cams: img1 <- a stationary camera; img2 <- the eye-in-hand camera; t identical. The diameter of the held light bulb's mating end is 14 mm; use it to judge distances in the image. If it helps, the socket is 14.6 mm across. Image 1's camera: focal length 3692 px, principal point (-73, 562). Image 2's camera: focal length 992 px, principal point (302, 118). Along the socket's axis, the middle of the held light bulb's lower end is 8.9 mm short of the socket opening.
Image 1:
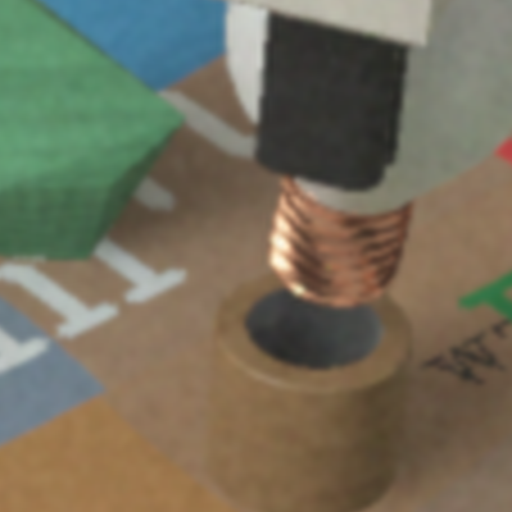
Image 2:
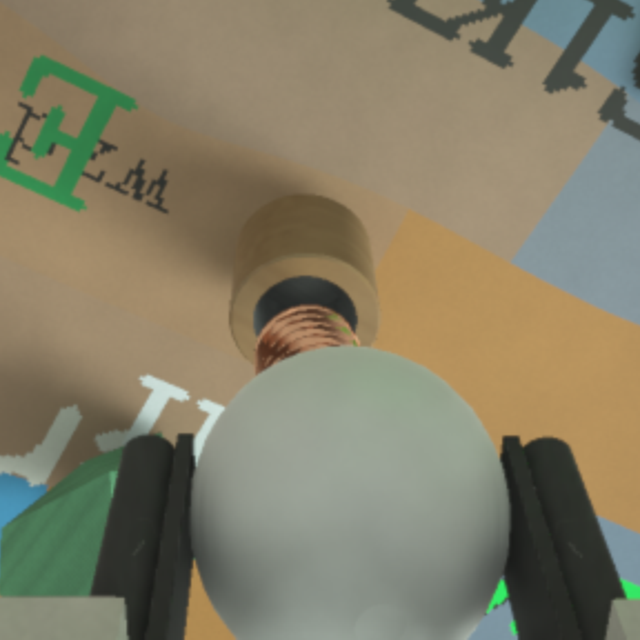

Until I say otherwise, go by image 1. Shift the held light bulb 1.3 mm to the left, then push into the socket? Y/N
No. Tilt the held light bulb's tail end 5° to the left and 9° further from the camera, pivoting on its leading end. Then make that move, and push it straight in.
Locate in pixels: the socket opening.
(313, 326)
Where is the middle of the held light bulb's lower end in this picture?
(333, 261)
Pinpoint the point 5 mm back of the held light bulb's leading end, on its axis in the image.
(341, 227)
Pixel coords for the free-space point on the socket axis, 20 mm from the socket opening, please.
(329, 171)
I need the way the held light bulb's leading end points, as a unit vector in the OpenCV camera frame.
[-0.08, 0.63, 0.77]
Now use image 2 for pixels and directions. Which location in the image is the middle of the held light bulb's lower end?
(305, 351)
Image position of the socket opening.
(305, 320)
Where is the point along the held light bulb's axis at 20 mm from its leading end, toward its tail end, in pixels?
(329, 438)
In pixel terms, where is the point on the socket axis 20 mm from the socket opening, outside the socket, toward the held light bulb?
(307, 415)
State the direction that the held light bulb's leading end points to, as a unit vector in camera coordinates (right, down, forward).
[-0.13, -0.26, 0.96]
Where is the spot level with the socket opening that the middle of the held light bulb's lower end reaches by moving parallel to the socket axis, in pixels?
(304, 312)
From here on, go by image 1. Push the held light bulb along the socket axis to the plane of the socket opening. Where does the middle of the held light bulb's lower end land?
(325, 329)
